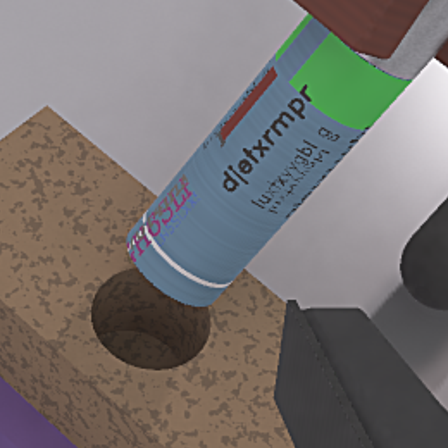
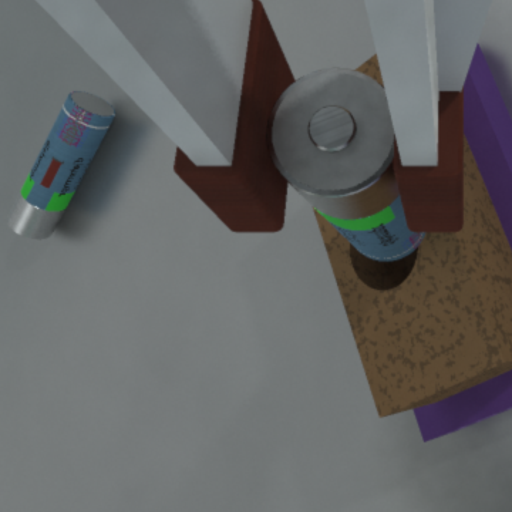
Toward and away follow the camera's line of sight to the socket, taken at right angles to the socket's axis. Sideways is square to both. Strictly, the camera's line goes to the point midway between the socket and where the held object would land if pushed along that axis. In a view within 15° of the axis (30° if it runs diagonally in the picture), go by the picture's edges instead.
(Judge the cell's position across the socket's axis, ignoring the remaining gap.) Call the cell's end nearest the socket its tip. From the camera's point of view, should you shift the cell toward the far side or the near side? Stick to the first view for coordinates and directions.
The near side
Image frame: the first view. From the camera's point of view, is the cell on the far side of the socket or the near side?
The far side
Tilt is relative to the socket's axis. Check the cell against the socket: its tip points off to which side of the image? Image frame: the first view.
Left
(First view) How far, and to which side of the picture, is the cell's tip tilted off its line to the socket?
19° to the left
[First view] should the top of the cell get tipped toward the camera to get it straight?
yes
